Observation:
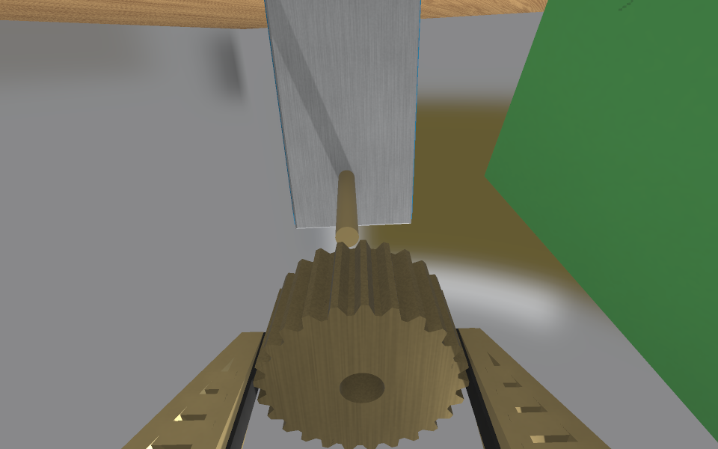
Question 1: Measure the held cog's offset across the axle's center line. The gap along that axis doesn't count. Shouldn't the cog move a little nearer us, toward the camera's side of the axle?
No
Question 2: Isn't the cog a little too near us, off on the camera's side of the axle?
Yes
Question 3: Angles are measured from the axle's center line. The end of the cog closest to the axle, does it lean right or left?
It leans right.
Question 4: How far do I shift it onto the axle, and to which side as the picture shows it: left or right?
3.2 mm to the left
